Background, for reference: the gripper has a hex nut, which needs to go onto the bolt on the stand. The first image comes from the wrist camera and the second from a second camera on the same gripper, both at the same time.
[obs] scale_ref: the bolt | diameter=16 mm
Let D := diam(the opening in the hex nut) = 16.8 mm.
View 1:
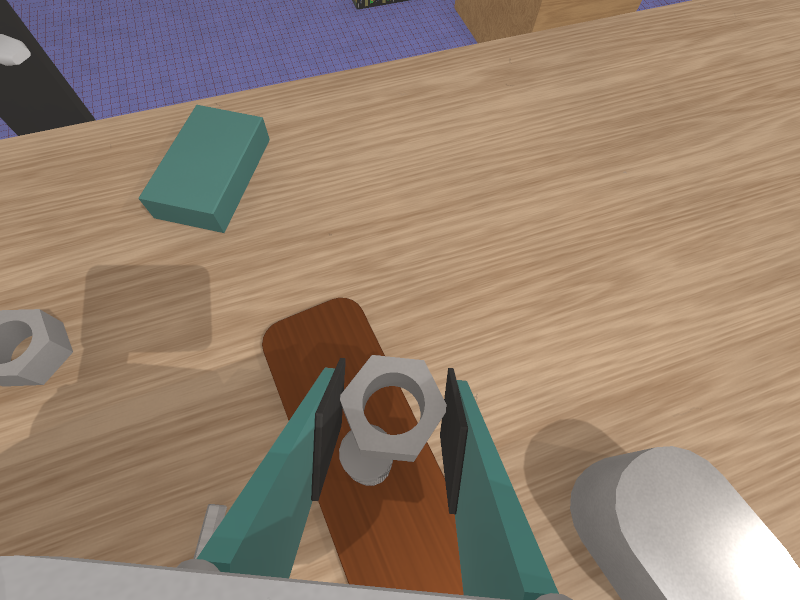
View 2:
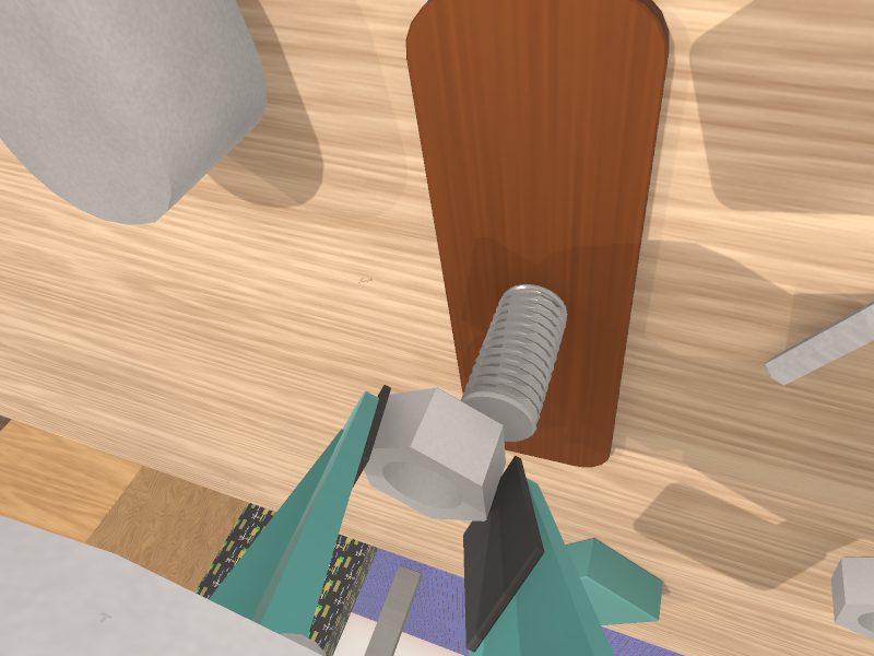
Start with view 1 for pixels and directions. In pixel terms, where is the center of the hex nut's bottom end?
(392, 413)
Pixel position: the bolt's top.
(366, 451)
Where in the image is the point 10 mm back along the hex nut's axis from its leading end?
(393, 405)
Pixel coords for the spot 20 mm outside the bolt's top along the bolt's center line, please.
(363, 442)
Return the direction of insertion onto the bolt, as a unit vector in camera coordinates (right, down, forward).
[-0.04, 0.43, 0.90]
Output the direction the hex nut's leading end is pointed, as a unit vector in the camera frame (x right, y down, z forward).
[-0.05, 0.46, 0.89]
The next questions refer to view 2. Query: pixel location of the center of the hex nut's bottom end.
(445, 428)
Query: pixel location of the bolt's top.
(496, 419)
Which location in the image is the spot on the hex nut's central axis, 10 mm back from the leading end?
(428, 470)
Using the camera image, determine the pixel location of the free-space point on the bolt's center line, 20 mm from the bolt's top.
(464, 512)
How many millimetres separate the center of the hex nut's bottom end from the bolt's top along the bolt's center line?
1 mm
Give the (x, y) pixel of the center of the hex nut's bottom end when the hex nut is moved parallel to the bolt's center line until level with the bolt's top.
(446, 426)
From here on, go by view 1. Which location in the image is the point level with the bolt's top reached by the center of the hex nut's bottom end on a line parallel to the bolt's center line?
(392, 414)
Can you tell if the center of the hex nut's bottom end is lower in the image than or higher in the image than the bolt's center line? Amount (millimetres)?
Higher, 11 mm
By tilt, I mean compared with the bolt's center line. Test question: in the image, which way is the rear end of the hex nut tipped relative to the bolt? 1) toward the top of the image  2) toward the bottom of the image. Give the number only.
1
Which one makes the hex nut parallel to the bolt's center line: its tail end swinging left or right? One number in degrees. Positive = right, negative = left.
-1
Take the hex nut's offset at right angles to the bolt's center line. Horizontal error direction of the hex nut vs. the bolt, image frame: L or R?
R
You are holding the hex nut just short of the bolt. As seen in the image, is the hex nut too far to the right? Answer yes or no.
Yes
